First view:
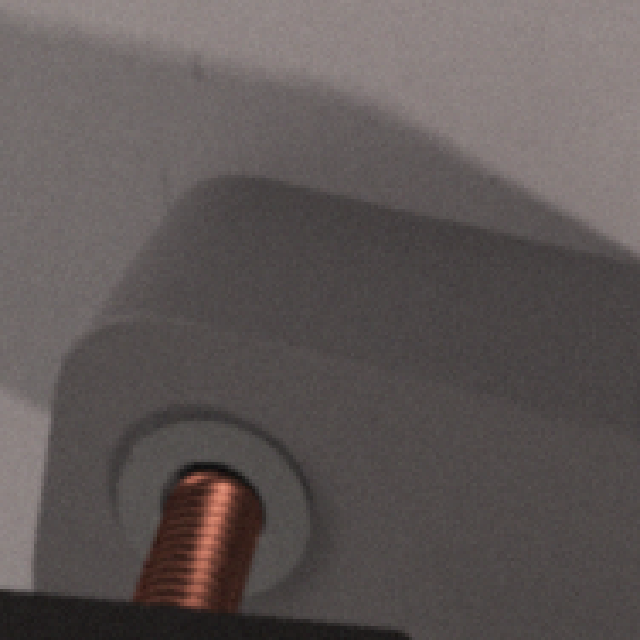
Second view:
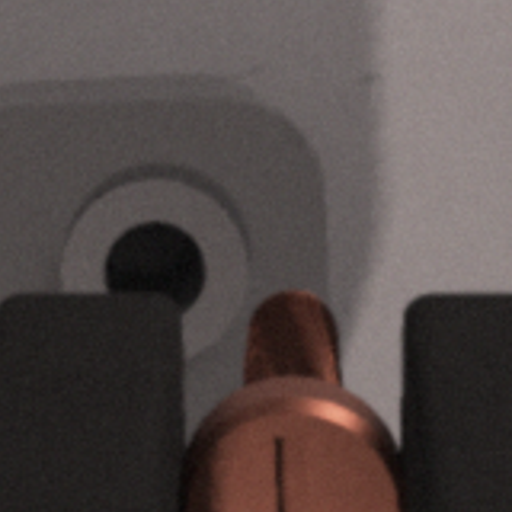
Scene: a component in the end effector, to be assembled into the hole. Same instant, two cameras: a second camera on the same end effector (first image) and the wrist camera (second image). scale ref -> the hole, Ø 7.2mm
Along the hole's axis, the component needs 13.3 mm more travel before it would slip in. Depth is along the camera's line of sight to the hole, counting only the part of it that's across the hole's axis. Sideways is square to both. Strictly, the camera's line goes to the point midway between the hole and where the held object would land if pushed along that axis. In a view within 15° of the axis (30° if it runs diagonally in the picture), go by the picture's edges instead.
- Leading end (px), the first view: [215, 512]
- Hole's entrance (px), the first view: [212, 510]
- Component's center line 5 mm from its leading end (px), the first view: [198, 564]
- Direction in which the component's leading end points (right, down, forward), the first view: [0.23, -0.46, 0.86]
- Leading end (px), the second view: [292, 332]
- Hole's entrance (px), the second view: [154, 272]
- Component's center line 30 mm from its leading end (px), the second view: [292, 481]
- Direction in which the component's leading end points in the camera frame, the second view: [0.00, -0.16, 0.99]
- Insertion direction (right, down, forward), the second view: [-0.12, -0.09, 0.99]
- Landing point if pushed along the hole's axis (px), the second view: [271, 298]
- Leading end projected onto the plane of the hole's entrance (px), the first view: [265, 412]

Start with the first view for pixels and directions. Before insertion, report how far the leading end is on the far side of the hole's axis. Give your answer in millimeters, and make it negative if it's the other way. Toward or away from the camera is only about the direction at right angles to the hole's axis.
-8.5

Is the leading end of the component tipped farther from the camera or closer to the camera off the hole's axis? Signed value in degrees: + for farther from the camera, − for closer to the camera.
-6

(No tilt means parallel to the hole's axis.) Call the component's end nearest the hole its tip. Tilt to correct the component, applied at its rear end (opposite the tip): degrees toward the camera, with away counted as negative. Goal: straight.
6°
